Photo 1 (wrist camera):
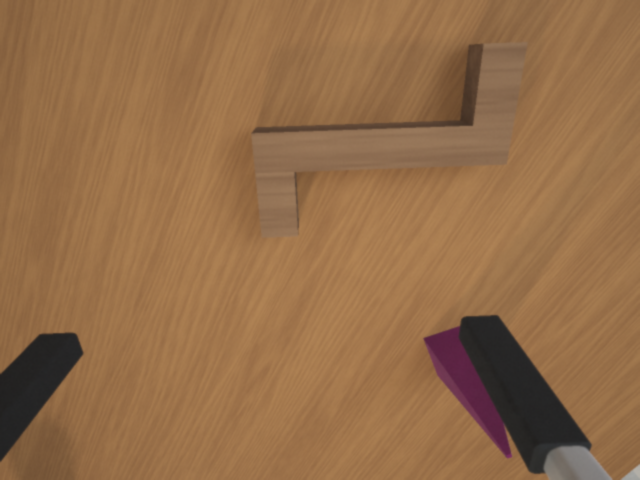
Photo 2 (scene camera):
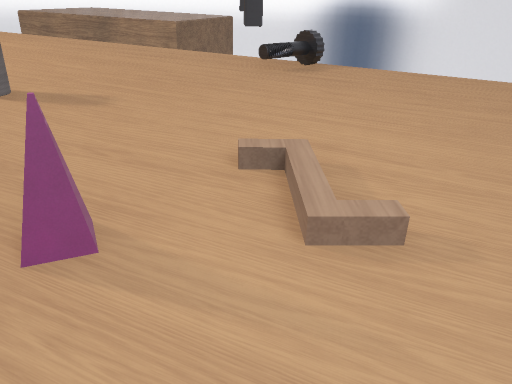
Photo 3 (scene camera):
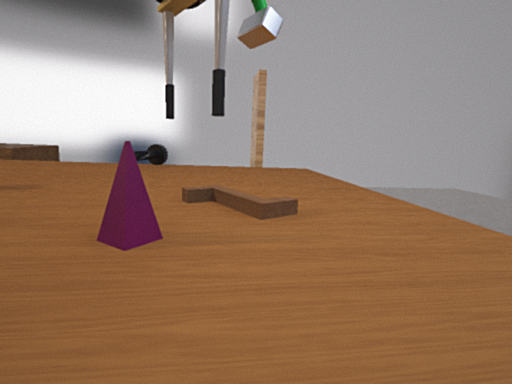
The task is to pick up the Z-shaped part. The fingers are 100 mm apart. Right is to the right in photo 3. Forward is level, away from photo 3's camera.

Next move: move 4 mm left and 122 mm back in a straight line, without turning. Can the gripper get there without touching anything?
Yes.
